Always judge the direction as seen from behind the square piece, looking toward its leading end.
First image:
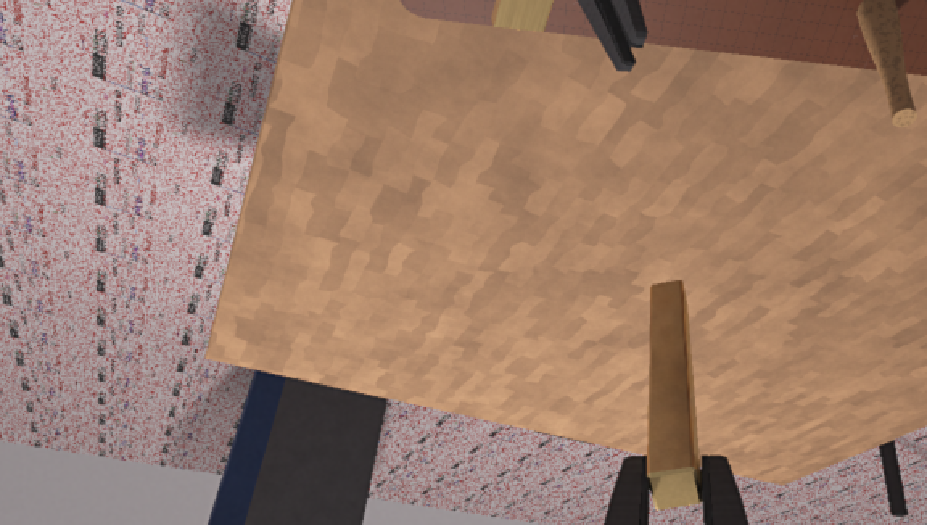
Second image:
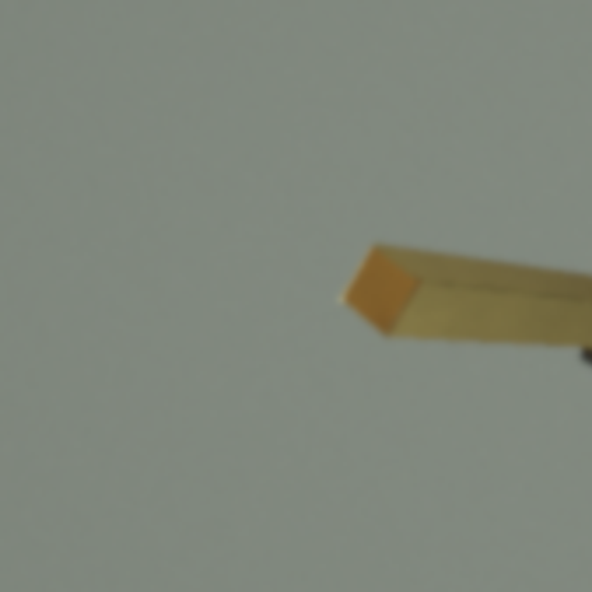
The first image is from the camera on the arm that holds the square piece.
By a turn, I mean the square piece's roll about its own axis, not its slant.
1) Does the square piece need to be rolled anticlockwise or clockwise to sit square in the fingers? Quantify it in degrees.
Clockwise, 10 degrees

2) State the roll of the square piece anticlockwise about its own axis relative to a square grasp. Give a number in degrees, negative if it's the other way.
10
